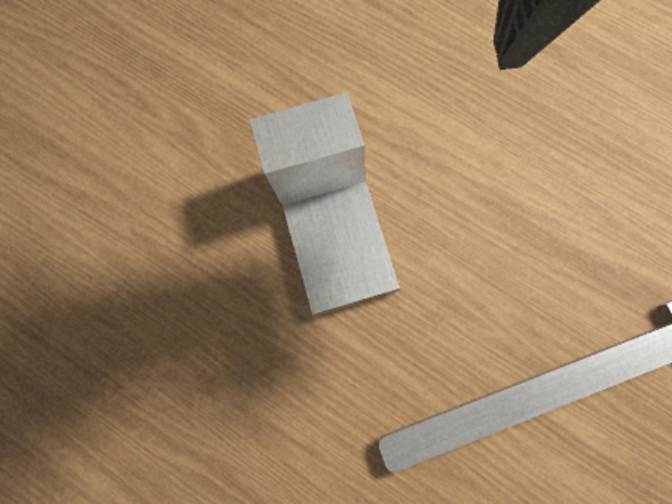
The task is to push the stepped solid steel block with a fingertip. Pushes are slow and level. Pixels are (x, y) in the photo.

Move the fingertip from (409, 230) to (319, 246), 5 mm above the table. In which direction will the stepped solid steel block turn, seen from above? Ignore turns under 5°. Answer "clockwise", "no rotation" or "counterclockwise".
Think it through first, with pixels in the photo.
In the photo, it goes mostly left.
The center of mass is at (322, 186). Projected to the push's height, it's at (325, 197).
The push's line passes below the center of mass.
Pushing left, below the center of mass, turns it clockwise.
Answer: clockwise
